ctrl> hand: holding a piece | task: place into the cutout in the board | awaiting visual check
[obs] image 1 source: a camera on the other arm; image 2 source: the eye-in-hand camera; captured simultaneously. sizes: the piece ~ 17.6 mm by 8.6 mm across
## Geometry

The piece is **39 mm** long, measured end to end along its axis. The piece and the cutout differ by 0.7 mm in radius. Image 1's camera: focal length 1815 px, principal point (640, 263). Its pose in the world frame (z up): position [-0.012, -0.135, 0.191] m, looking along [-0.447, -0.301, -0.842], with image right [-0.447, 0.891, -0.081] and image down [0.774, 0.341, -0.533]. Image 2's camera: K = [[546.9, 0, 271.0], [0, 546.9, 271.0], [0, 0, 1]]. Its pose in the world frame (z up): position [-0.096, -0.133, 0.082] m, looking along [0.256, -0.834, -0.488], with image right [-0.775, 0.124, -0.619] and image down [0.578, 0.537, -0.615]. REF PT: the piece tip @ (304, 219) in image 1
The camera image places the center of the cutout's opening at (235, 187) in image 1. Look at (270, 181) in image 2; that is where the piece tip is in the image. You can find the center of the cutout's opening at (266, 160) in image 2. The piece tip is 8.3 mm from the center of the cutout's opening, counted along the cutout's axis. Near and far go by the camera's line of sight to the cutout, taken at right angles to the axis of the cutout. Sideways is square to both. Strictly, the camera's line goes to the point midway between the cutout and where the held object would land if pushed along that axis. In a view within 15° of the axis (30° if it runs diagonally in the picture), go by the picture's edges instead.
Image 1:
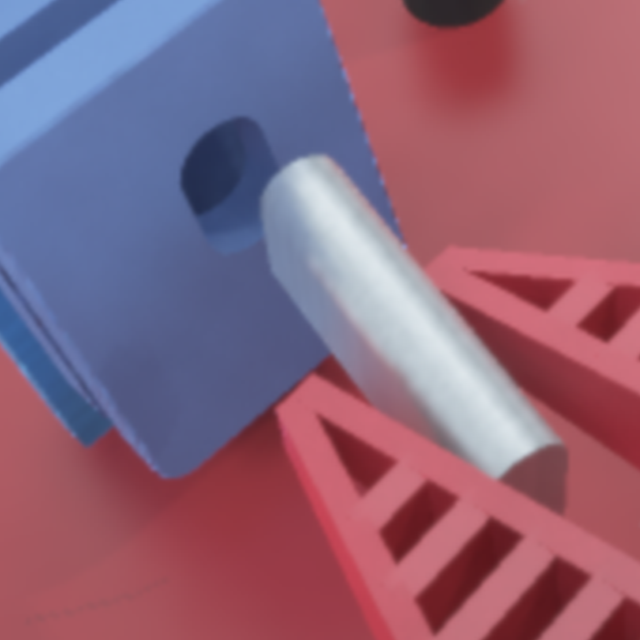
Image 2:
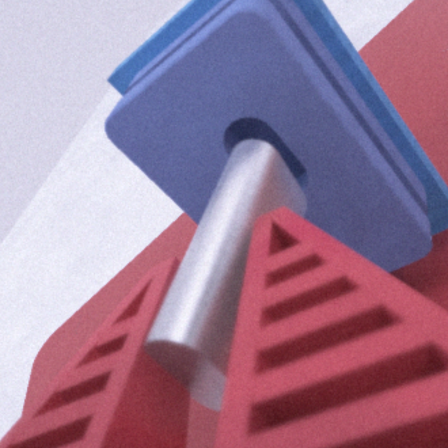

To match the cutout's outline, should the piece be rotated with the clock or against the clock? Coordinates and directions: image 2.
against
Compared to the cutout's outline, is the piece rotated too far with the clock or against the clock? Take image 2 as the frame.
with
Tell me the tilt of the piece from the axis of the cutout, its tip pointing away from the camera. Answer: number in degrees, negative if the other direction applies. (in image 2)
-7.3
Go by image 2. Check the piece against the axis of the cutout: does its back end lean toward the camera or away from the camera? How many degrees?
away, 7.3°
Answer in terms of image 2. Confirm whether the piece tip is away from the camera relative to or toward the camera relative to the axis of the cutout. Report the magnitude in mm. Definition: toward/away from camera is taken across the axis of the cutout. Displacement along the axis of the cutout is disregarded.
toward, 1.6 mm
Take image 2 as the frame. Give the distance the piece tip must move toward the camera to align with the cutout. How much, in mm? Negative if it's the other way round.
-1.6
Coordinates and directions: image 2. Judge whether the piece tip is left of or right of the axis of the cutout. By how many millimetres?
right, 1.5 mm
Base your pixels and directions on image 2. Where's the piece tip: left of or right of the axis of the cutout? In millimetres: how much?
right, 1.5 mm
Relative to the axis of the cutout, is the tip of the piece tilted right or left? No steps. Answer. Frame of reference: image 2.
right
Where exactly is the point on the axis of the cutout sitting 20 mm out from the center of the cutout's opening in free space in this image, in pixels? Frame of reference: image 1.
(364, 301)
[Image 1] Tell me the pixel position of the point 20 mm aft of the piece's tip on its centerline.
(413, 359)
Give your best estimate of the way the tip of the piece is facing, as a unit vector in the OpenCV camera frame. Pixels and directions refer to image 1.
[-0.59, -0.66, 0.46]
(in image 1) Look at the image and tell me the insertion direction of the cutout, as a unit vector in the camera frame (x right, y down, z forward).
[-0.71, -0.56, 0.42]
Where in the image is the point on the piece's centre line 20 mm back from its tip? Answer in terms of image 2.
(238, 268)
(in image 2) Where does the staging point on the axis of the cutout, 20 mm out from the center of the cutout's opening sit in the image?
(250, 230)
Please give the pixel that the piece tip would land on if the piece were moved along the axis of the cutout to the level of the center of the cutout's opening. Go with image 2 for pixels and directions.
(276, 155)
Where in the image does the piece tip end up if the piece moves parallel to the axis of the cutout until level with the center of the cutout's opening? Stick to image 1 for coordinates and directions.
(252, 174)
